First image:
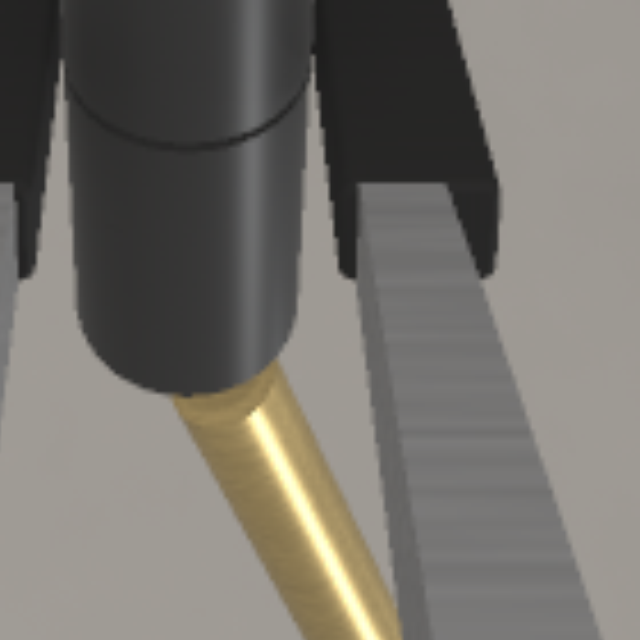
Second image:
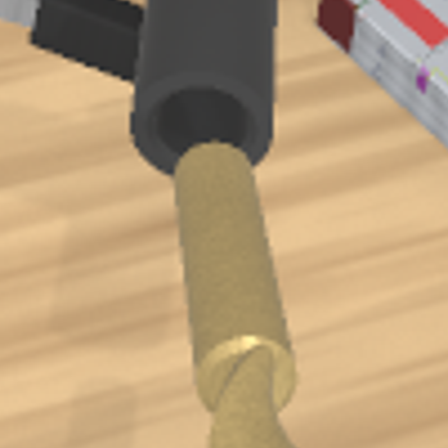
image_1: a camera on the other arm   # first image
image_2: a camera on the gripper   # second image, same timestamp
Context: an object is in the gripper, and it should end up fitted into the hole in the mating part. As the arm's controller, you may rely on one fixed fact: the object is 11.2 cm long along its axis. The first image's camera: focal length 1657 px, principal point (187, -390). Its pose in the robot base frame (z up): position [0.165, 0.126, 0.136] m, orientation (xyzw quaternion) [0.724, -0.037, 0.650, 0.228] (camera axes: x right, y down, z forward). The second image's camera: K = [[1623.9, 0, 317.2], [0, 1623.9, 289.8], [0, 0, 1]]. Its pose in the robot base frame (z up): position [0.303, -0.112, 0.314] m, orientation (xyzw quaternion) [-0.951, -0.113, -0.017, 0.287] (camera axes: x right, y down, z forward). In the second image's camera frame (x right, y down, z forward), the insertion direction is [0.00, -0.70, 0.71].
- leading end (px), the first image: (218, 367)
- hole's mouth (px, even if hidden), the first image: (187, 294)
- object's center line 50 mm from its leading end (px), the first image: (353, 627)
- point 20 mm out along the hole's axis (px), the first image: (187, 433)
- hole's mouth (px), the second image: (201, 129)
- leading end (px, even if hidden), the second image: (213, 176)
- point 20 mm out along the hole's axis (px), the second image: (193, 231)
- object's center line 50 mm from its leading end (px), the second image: (247, 384)
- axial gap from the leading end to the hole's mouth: 12.3 mm
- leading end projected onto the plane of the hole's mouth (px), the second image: (217, 115)
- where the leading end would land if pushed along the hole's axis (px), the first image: (220, 280)
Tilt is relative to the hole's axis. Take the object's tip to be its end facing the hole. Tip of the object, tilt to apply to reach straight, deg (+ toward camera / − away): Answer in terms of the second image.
17°
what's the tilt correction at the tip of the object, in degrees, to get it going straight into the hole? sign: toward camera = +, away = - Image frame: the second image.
+17°
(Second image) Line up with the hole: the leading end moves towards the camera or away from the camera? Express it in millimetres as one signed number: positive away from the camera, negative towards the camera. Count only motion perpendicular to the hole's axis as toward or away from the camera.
2.6
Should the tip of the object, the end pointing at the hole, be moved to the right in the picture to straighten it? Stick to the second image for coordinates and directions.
Yes
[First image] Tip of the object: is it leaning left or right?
Left.
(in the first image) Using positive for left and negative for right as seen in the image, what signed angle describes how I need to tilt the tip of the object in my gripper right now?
-17°
